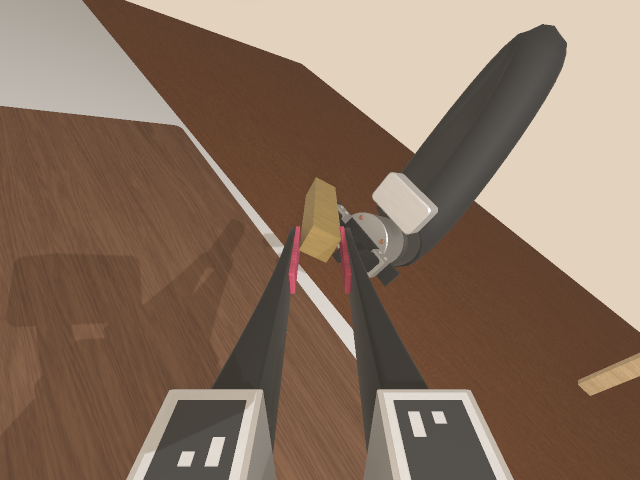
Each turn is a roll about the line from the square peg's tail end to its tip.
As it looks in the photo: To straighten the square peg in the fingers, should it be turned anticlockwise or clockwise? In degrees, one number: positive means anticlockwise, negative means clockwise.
28.4
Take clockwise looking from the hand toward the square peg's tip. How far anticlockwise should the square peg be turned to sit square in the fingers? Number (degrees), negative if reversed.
28.4
